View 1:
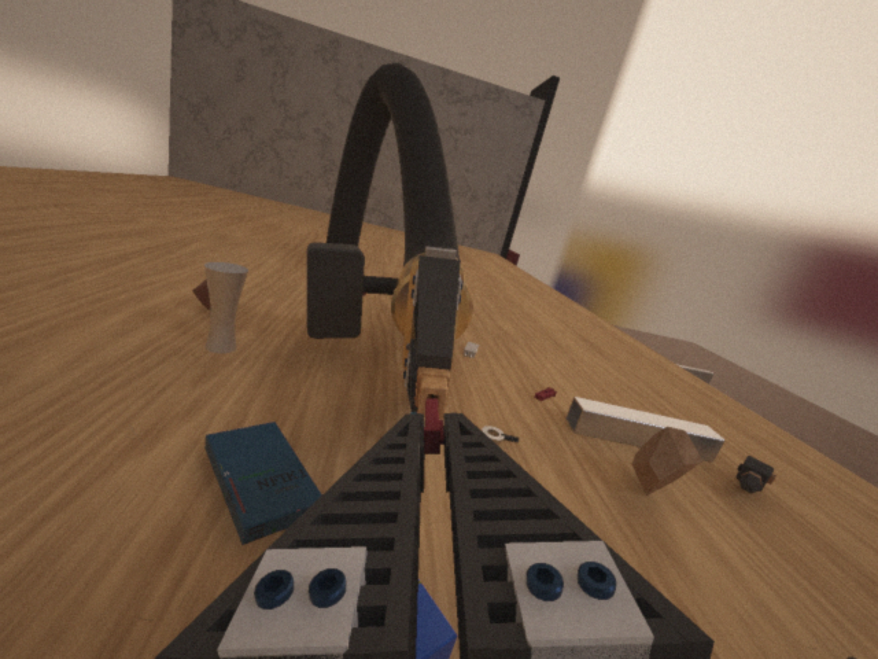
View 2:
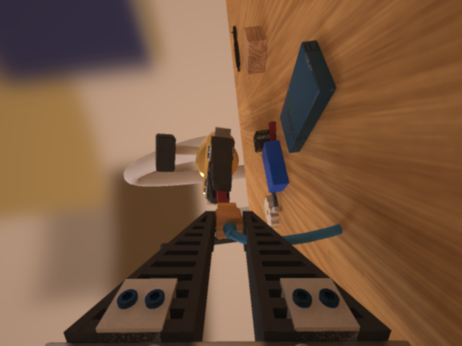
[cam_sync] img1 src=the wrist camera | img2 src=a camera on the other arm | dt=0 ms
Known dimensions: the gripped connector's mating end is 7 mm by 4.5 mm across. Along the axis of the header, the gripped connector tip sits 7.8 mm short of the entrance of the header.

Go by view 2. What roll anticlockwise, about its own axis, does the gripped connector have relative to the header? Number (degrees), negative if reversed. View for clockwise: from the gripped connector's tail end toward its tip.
7
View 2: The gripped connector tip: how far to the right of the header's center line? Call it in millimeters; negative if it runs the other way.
-2.2
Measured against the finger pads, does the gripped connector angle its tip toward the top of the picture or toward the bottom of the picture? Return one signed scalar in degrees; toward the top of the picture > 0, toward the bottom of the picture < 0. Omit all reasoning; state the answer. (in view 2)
0
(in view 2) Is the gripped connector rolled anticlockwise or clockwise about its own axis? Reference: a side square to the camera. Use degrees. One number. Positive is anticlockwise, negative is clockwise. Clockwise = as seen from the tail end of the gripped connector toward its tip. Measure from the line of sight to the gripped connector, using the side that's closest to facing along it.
13
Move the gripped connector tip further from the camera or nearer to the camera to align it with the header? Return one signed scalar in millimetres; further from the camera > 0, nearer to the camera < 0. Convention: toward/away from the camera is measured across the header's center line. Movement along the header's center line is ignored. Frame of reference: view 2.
0.9
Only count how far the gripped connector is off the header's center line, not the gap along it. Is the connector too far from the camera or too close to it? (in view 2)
Too close to the camera, by 0.9 mm.
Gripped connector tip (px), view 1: (431, 407)
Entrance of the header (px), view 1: (432, 403)
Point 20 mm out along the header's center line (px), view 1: (433, 429)
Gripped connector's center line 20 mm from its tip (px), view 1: (432, 436)
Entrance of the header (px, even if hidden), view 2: (226, 209)
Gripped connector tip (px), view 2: (222, 203)
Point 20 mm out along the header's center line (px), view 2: (224, 197)
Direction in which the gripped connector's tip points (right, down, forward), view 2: [0.10, 0.30, -0.95]
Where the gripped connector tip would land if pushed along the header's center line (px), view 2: (223, 208)
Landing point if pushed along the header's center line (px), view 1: (431, 397)
